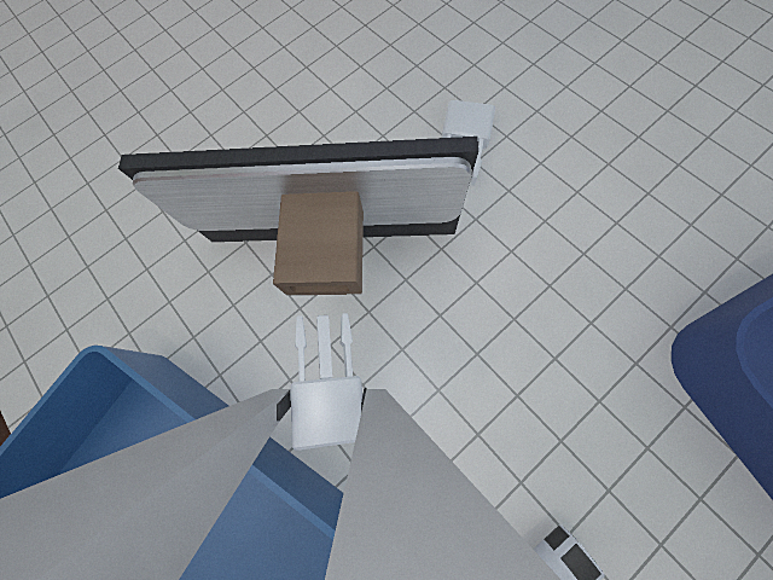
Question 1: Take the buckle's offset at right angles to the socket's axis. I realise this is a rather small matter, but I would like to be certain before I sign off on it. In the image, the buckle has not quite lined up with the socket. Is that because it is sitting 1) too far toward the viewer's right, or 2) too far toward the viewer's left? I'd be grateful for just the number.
1

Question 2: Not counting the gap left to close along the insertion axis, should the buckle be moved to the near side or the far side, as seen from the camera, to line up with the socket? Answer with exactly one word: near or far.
near

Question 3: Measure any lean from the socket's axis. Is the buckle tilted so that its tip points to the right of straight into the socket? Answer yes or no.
no

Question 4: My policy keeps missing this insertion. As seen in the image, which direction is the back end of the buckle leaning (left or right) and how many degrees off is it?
Right, 6 degrees

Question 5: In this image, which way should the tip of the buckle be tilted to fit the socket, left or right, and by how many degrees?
Right, 6 degrees
